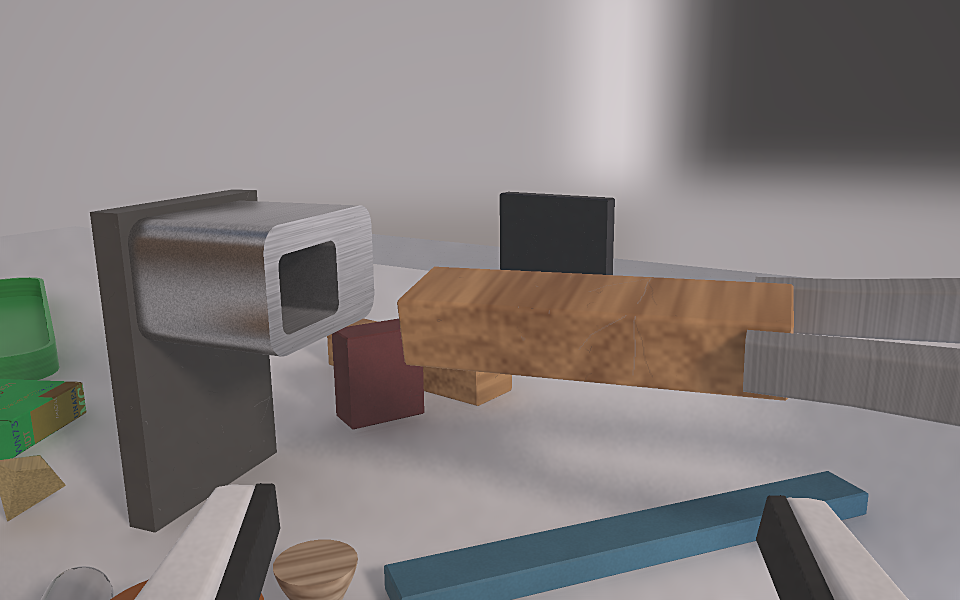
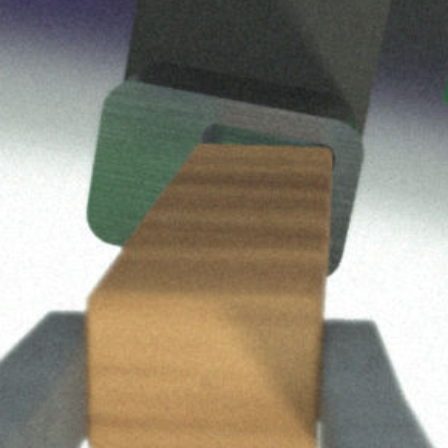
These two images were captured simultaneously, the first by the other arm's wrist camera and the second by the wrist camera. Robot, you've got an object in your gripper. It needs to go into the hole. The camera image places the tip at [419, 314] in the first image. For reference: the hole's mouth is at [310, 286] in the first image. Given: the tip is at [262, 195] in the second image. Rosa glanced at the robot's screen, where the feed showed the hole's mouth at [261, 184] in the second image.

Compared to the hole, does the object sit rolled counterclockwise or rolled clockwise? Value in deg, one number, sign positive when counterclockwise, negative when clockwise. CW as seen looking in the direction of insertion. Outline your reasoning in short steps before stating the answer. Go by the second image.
Across its tip, its midline runs from [197, 193] to [327, 197]
Matched to the hole, that would run from [198, 182] to [326, 208]
So it's rolled about 10° counterclockwise
So: 10
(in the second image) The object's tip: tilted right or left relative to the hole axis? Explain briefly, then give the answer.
Tip at [262, 195]
50 mm back along its center line: [239, 265]
If it were straight, that would be at [250, 263]
The difference has a component of 11.4 px left
At about 6.7 px/mm, that's 11.4 / 6.7 = 1.7 mm
Its back end leans asin(1.7 / 50) = 2° that way, so its tip points right
So: right
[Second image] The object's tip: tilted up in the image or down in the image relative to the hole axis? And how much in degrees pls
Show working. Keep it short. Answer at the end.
Tip at [262, 195]
50 mm back along its center line: [239, 265]
If it were straight, that would be at [250, 263]
The difference has a component of 2.2 px down in the image
At about 6.49 px/mm, that's 2.2 / 6.49 = 0.3 mm
Its back end leans asin(0.3 / 50) = 0° that way
So: 0°
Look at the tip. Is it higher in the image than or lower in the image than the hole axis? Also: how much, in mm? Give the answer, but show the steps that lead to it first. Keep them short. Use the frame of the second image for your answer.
Tip at [262, 195], hole at [261, 184]
Gap along the axis ≈ 35.6 mm
Pushed straight in, it lands at [268, 162]
Its miss has a component of 22.6 px up in the image
Scale that way ≈ 4.46 px/mm
Offset = 22.6 / 4.46 = 5.1 mm
So: higher, 5.1 mm
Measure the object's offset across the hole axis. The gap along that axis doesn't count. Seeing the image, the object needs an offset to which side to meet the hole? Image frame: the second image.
The left
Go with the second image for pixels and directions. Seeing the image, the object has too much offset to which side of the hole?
The right
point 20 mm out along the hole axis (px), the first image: [370, 291]
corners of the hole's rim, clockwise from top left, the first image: [277, 256], [335, 239], [339, 312], [283, 337]
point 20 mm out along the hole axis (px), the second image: [258, 204]
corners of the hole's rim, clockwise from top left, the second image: [204, 121], [337, 146], [317, 247], [186, 222]
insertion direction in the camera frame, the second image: [0.01, -0.20, 0.98]
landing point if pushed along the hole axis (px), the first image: [310, 303]
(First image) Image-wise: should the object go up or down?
Up
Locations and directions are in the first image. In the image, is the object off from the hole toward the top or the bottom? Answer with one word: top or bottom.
bottom
